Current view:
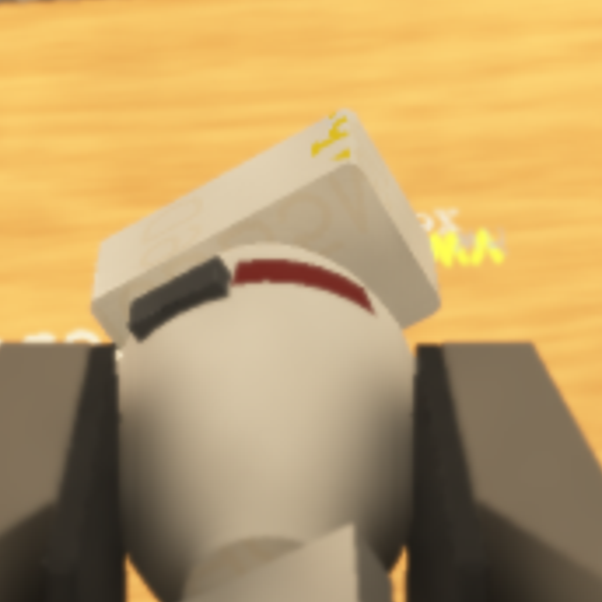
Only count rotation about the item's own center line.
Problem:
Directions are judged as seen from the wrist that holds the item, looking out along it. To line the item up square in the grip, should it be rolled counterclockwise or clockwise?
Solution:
Clockwise
